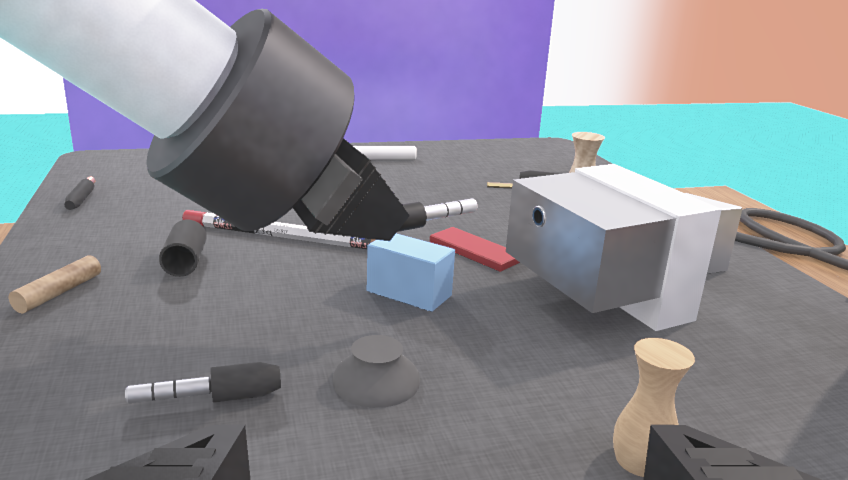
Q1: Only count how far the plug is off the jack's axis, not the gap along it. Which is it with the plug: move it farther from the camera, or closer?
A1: Move it closer to the camera, 4.9 mm.
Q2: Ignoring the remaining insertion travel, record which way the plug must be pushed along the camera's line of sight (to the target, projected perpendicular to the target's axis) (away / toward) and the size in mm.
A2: Toward, 4.9 mm
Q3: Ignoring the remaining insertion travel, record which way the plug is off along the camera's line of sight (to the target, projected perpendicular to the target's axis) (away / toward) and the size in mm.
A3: Away, 4.9 mm
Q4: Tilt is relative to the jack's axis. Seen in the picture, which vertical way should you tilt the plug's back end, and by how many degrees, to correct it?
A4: Up, 2°
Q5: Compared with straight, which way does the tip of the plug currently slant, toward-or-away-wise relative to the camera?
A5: Away from the camera
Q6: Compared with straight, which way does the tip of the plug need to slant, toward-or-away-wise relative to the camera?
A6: Toward the camera
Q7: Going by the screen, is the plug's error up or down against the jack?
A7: The error is up on the screen.
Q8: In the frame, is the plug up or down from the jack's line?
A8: It's up from the line in the frame.
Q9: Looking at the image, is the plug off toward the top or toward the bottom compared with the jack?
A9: It's off toward the top of the image.
